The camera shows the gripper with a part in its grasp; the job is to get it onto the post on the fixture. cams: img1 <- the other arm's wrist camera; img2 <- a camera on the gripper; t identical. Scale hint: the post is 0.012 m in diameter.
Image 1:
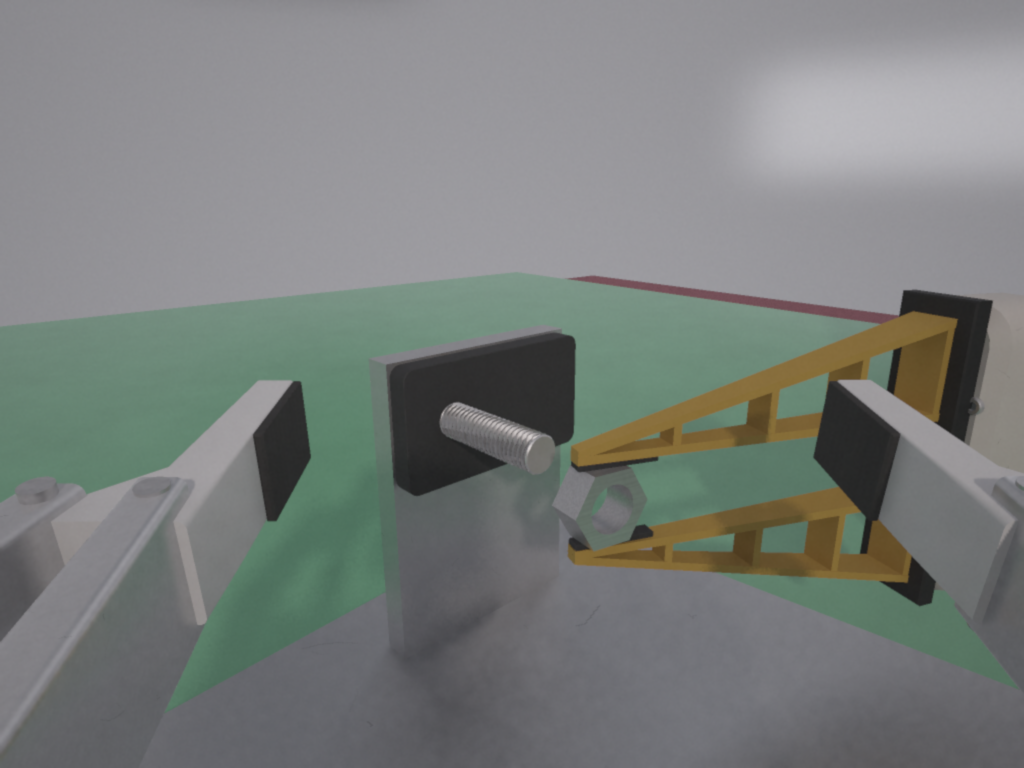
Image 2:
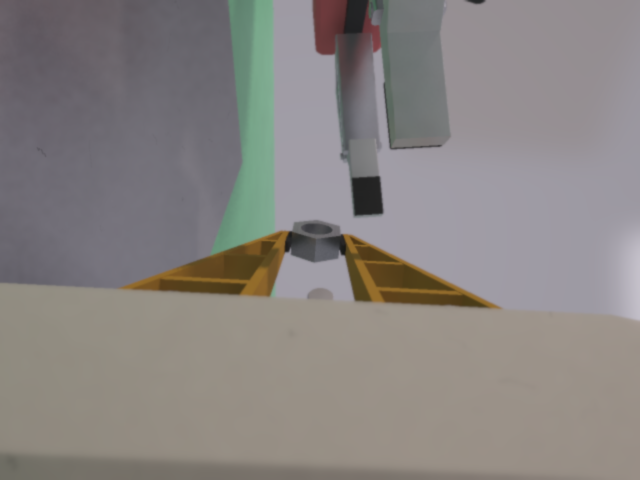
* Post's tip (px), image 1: (541,455)
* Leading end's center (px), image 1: (587,495)
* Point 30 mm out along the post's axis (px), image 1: (626,489)
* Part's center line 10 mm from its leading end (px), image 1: (612,509)
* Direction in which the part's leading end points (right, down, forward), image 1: [-0.50, -0.21, 0.84]
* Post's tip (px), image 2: (320,296)
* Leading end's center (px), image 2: (314,251)
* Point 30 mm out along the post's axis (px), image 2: (324,238)
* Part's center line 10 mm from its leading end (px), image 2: (316,229)
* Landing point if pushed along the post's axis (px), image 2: (312,289)
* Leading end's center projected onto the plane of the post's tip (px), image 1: (531,470)
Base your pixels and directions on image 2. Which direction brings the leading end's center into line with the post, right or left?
Right
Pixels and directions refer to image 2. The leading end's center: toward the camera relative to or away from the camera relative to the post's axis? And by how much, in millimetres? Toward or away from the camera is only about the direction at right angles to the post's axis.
Away, 4 mm
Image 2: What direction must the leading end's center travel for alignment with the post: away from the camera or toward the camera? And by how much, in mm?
Toward, 4 mm
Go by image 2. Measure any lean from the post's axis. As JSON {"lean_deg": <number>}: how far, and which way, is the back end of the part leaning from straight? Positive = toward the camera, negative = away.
{"lean_deg": -11}
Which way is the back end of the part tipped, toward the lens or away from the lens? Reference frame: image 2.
Away from the lens
